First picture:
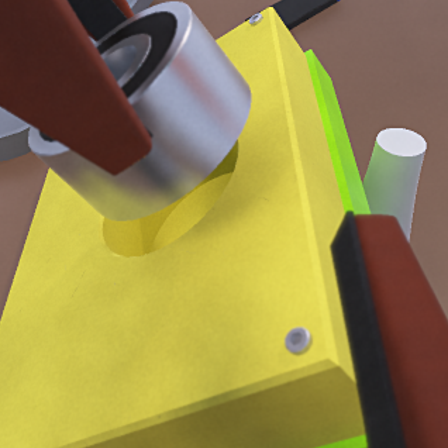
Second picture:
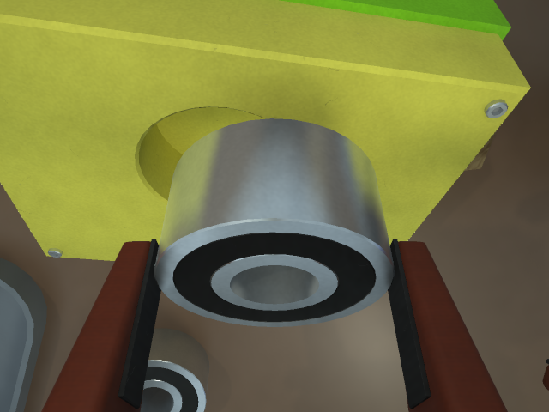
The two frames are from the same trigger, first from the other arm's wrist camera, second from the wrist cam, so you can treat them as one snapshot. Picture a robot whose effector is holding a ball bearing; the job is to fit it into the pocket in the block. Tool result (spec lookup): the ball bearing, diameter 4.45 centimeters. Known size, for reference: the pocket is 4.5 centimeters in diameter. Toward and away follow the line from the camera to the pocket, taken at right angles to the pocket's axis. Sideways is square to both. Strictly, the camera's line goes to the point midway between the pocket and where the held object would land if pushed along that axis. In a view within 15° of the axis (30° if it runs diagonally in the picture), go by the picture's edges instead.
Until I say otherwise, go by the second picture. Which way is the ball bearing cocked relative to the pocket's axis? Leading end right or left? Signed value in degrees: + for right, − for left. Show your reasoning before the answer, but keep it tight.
Leading end at (274, 195)
20 mm back along its center line: (274, 277)
If it were straight, that would be at (274, 277)
The difference has a component of 0.0 px right
At about 5.18 px/mm, that's 0.0 / 5.18 = 0.0 mm
Its back end leans asin(0.0 / 20) = 0° that way
=> 0
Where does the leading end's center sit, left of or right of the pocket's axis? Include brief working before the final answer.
Leading end at (274, 195), pocket at (222, 173)
Gap along the axis ≈ 18.1 mm
Pushed straight in, it lands at (274, 138)
Its miss has a component of 49.9 px right
Scale that way ≈ 3.81 px/mm
Offset = 49.9 / 3.81 = 13.1 mm
=> right
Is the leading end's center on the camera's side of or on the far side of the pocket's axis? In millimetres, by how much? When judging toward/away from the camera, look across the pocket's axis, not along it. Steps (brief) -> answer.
The second picture: leading end at (274, 195), pocket at (222, 173)
The first picture: leading end at (167, 141), pocket at (164, 184)
Let g be the gap along the axis, d the offset away from the second picture's camera, and s the offset to the right in the second picture
s ≈ 13.1 mm
In the second picture it looks 3.5 mm out along the axis: 0.76 g + 0.65 d - 0.05 s = 3.5
In the first picture it looks 7.1 mm across the axis (right is positive): -0.89 d - 0.45 s = 7.1
Solving: g = 18.0 mm, d = -14.6 mm
=> camera's side, 14.6 mm
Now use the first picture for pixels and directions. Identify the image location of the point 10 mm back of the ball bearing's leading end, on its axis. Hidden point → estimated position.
(139, 112)
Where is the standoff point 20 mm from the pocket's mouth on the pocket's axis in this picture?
(116, 135)
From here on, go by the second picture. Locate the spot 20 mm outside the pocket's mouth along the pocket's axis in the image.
(216, 235)
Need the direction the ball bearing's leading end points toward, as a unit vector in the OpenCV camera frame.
[0.00, -0.80, 0.60]
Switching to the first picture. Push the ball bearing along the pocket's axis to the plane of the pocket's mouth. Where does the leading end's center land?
(212, 191)
